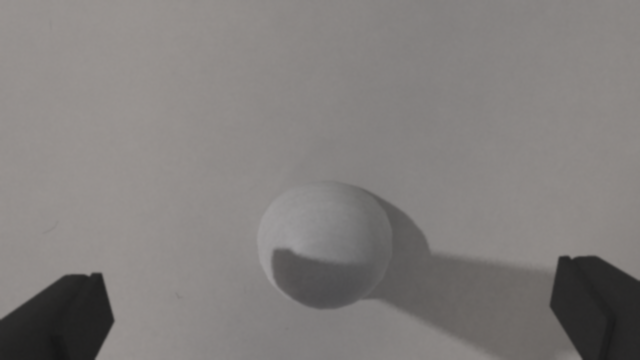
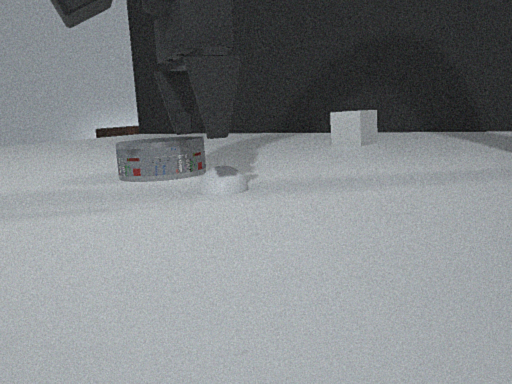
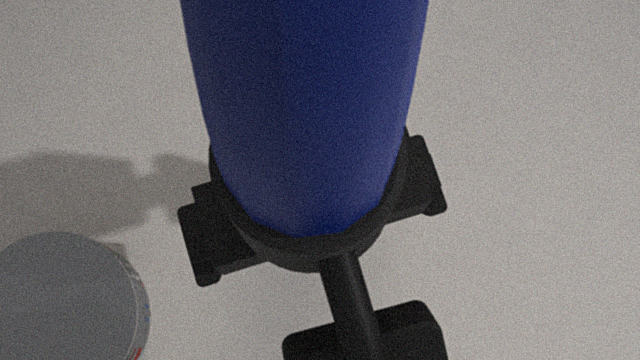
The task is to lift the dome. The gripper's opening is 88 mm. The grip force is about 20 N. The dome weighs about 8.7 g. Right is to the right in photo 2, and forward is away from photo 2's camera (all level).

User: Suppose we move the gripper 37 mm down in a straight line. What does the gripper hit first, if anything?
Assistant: Nothing
